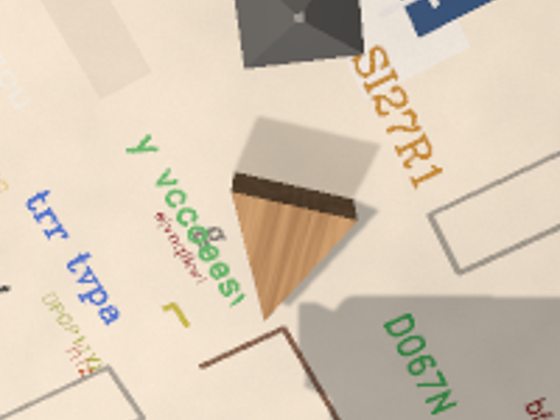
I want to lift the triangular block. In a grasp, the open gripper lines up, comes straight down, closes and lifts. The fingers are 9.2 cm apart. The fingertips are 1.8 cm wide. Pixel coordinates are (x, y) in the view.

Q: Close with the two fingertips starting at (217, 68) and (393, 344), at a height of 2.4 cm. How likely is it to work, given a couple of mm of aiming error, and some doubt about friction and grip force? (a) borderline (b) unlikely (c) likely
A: b
